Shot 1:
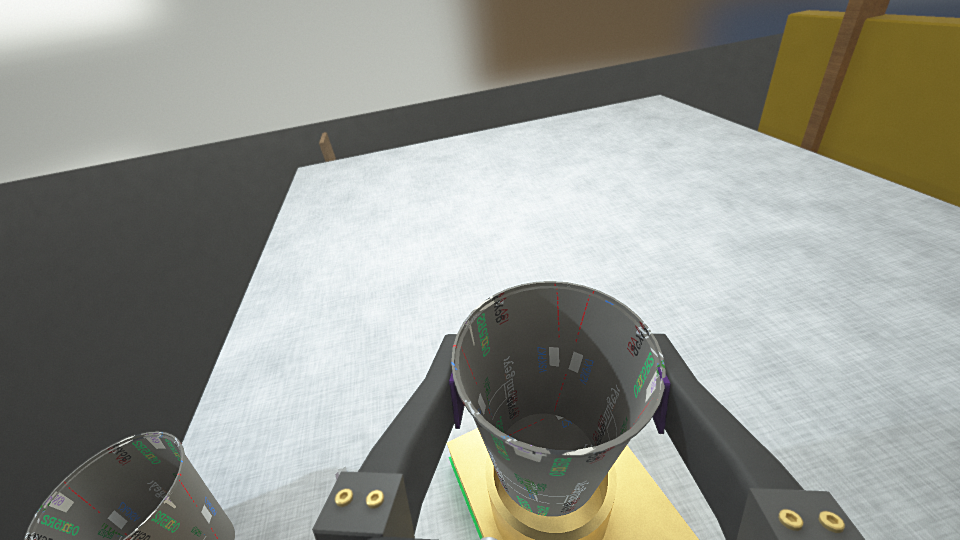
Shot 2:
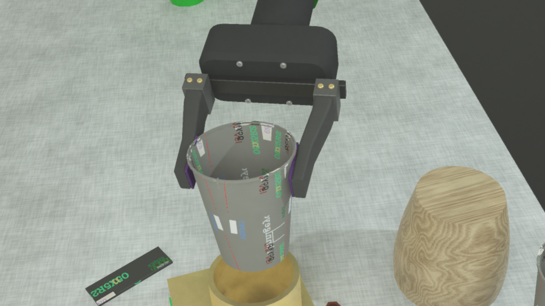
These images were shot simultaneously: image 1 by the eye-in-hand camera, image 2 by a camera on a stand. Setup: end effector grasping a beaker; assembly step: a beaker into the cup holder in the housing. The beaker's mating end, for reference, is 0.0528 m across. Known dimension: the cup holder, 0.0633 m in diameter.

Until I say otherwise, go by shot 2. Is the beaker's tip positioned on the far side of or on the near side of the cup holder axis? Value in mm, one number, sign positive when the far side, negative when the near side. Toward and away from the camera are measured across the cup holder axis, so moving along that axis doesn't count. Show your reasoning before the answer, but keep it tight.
Shot 2: tip at [254, 248], cup holder at [253, 272]
Shot 1: tip at [546, 459], cup holder at [549, 469]
Let g be the gap along the axis, d the offset away from shot 2's camera, and s the offset to the right in shot 2
s ≈ 3.2 mm
In shot 2 it looks 18.6 mm out along the axis: 0.72 g + 0.7 d = 18.6
In shot 1 it looks 4.2 mm out along the axis: 0.41 g - 0.85 d - 0.33 s = 4.2
Solving: g = 21.7 mm, d = 4.3 mm
Answer: +4.3

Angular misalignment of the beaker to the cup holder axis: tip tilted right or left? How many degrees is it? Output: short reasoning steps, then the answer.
Tip at [254, 248]
50 mm back along its center line: [247, 196]
If it were straight, that would be at [249, 197]
The difference has a component of 1.3 px left
At about 1.37 px/mm, that's 1.3 / 1.37 = 0.9 mm
Its back end leans asin(0.9 / 50) = 1° that way, so its tip points right
Answer: right, 1 degree

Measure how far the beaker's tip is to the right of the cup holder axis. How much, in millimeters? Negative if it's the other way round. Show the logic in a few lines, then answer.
Tip at [254, 248], cup holder at [253, 272]
Gap along the axis ≈ 21.9 mm
Pushed straight in, it lands at [257, 268]
Its miss has a component of 4.1 px right
Scale that way ≈ 1.28 px/mm
Offset = 4.1 / 1.28 = 3.2 mm
Answer: +3.2

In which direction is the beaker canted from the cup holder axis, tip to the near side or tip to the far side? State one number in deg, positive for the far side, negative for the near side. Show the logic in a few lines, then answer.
Tip at [254, 248]
50 mm back along its center line: [247, 196]
If it were straight, that would be at [249, 197]
The difference has a component of 1.2 px to the far side
At about 0.84 px/mm, that's 1.2 / 0.84 = 1.4 mm
Its back end leans asin(1.4 / 50) = 2° that way, so its tip points to the near side
Answer: -2
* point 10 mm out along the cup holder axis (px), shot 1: [549, 460]
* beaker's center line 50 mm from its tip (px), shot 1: [550, 409]
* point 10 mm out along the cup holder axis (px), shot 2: [252, 263]
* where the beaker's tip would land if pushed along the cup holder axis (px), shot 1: [546, 478]

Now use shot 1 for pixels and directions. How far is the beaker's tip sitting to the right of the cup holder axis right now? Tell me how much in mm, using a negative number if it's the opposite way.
-1.4

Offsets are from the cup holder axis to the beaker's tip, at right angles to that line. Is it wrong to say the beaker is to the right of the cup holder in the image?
Yes
